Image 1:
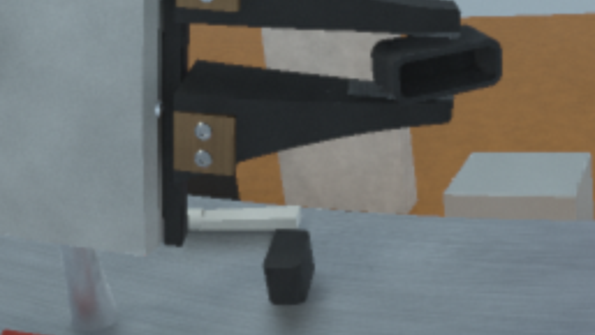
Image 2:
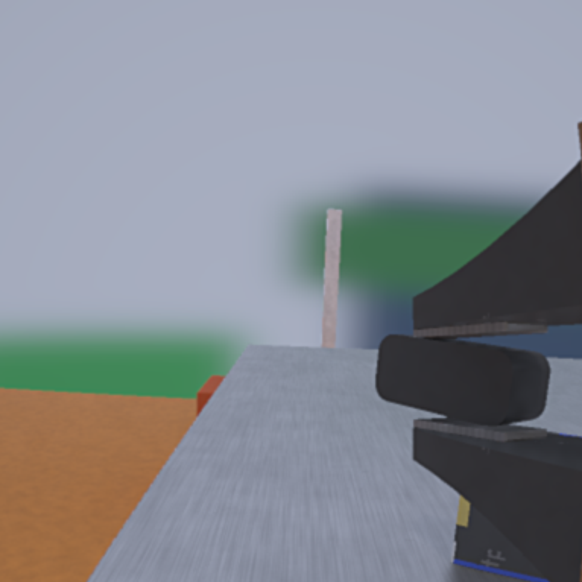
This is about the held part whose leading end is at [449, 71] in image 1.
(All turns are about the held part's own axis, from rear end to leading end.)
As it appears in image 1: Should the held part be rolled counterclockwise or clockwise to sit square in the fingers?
Clockwise
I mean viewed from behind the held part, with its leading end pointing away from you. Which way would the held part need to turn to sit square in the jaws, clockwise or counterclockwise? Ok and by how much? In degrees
Counterclockwise, 9°
